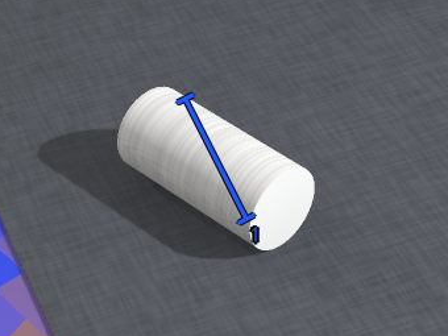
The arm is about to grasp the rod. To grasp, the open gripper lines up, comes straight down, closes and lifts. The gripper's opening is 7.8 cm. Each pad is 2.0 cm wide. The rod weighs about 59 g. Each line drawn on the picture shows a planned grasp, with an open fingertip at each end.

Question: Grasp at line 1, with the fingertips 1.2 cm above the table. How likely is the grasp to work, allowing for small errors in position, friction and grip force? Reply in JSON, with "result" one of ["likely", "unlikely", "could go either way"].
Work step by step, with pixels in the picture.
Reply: Open fingertips: (185, 98) and (246, 219)
Way in: a finger hits the rod at (270, 170).
Answer: {"result": "unlikely"}
